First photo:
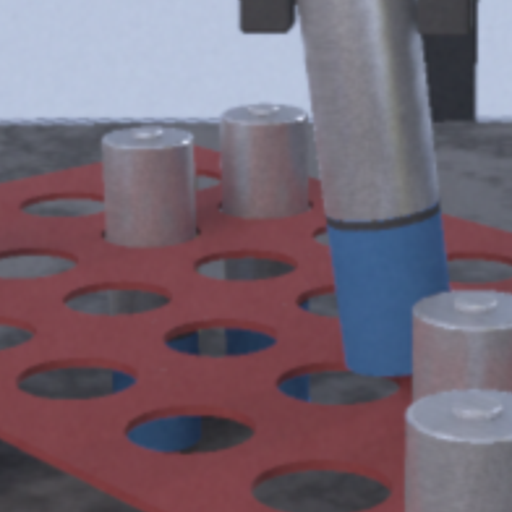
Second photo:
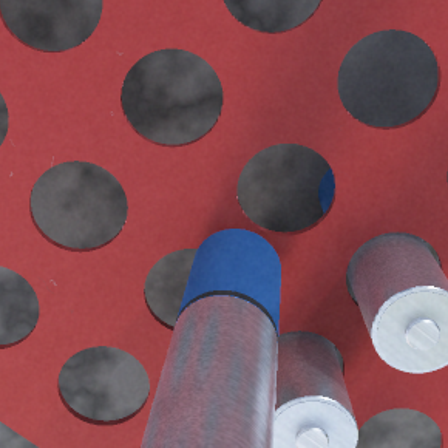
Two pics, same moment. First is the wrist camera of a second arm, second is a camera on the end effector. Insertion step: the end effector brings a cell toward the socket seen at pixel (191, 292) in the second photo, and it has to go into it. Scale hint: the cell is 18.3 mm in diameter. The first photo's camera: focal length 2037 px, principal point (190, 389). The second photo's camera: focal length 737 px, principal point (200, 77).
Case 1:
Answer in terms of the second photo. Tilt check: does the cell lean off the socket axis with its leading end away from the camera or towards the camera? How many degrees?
0°
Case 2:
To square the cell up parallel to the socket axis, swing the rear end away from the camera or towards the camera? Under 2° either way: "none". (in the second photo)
none
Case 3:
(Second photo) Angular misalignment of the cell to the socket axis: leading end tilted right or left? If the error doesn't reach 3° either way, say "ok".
Right
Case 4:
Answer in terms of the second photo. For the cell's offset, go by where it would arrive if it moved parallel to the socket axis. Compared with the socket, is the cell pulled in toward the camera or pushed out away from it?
Pulled in
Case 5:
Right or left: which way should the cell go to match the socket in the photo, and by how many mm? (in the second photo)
Left, 9.7 mm
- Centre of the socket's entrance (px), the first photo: (338, 382)
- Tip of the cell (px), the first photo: (401, 358)
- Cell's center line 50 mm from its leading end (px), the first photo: (363, 56)
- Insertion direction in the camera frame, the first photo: [0.03, 0.94, 0.35]
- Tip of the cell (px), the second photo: (237, 268)
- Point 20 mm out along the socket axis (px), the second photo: (190, 349)
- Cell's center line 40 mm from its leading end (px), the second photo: (216, 395)
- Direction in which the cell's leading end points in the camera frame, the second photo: [0.13, -0.24, 0.96]
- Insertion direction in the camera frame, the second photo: [0.00, -0.25, 0.97]
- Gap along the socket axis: 2.1 mm
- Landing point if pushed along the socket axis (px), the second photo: (236, 263)
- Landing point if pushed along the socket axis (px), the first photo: (401, 371)
